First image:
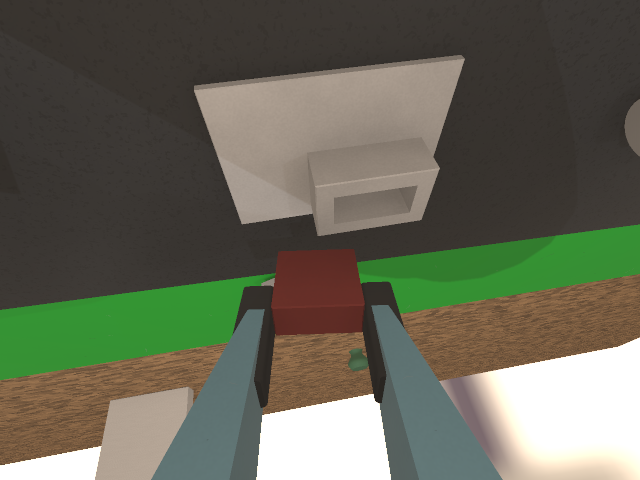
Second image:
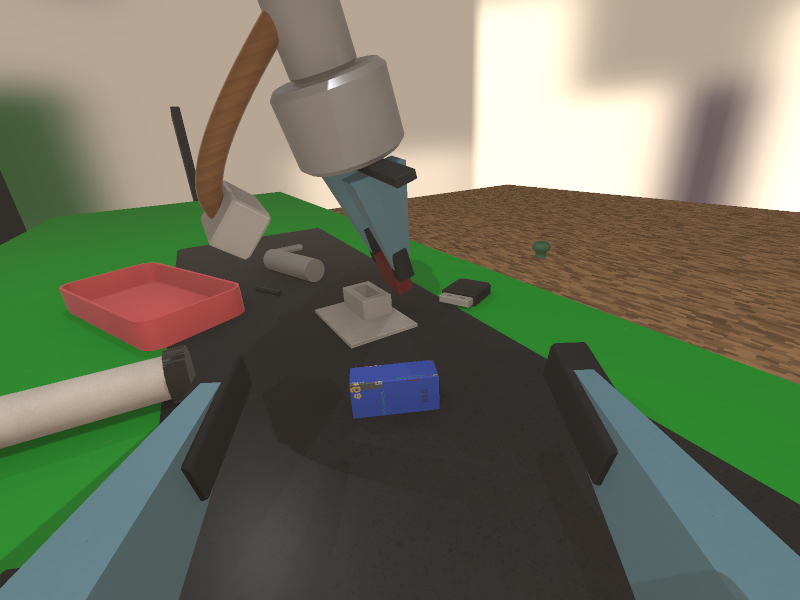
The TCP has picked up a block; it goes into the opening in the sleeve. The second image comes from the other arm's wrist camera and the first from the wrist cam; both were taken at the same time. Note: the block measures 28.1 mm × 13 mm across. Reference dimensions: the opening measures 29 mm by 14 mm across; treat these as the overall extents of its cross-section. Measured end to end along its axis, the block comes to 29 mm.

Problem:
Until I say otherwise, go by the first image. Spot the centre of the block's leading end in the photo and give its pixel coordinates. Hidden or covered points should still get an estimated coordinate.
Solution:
(316, 263)
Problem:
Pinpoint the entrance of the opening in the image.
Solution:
(374, 205)
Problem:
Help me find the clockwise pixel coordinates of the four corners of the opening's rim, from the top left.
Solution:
(334, 197), (417, 185), (409, 212), (333, 224)
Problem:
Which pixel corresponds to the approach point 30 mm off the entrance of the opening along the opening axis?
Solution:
(401, 278)
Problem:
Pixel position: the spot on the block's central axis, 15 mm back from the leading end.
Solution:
(317, 290)
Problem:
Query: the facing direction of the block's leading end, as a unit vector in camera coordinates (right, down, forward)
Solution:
[-0.03, -0.57, 0.82]
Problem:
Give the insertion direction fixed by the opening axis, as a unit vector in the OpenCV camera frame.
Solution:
[-0.17, -0.79, 0.59]
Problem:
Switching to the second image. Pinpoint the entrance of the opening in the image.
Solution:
(365, 290)
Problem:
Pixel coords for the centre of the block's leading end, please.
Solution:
(398, 284)
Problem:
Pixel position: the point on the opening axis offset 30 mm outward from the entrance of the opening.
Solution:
(362, 257)
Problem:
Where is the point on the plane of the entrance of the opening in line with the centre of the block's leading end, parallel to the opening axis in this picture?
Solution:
(398, 293)
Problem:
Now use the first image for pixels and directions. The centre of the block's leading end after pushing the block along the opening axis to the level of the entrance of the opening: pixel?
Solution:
(313, 247)
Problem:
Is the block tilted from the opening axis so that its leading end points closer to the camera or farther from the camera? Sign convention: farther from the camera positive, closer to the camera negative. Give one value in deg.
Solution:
+20
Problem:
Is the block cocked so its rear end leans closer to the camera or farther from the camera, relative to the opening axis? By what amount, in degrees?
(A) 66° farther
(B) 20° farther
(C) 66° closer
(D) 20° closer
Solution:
D
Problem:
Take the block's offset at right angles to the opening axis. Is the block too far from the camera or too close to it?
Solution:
Too far from the camera, by 14.9 mm.
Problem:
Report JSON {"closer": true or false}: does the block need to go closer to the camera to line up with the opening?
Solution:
{"closer": true}
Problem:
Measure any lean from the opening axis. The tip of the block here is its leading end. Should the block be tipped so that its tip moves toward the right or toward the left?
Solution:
Its tip should move toward the left.
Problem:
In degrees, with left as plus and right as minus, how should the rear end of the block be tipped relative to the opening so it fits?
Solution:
-3°
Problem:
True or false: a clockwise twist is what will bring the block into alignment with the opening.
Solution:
False
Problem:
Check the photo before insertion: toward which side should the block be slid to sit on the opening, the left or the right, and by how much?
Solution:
The right, 26.0 mm
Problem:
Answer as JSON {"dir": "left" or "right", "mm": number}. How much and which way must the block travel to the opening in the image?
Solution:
{"dir": "right", "mm": 26.0}
